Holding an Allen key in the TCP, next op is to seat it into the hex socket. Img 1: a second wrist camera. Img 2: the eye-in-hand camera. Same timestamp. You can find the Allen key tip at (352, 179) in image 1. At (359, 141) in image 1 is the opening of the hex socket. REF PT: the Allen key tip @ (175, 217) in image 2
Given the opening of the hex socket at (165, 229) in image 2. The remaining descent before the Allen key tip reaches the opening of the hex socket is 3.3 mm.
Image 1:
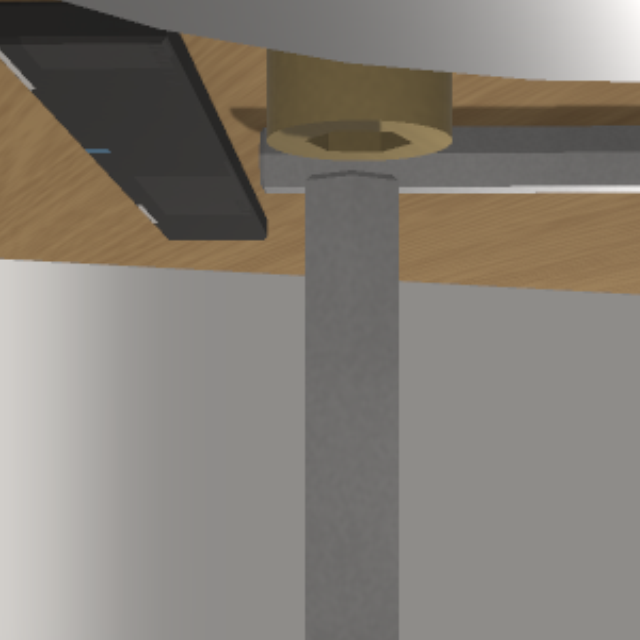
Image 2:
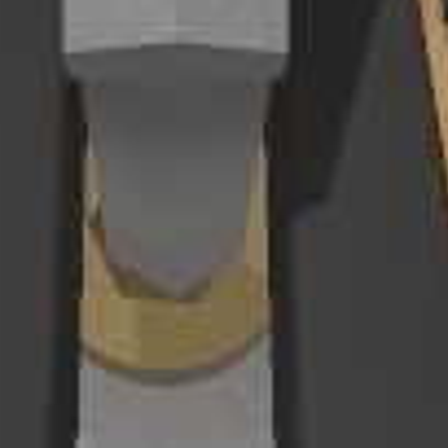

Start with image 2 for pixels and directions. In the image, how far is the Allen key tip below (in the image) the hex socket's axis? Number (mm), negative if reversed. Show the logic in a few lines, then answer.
Leading end at (175, 217), hex socket at (165, 229)
Gap along the axis ≈ 3.3 mm
Pushed straight in, it lands at (175, 224)
Its miss has a component of 5.5 px up in the image
Scale that way ≈ 16.66 px/mm
Offset = 5.5 / 16.66 = 0.3 mm
So: -0.3

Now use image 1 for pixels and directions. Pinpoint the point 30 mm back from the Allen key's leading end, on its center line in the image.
(352, 514)

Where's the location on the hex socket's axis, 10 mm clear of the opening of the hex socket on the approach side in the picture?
(359, 253)

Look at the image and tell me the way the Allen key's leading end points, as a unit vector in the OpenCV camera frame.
[0.00, -1.00, -0.01]

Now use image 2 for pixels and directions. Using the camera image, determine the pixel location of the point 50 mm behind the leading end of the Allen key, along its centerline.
(175, 75)

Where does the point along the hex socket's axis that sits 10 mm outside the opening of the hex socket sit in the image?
(164, 208)

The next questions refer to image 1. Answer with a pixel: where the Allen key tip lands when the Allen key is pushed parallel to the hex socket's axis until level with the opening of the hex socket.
(352, 142)
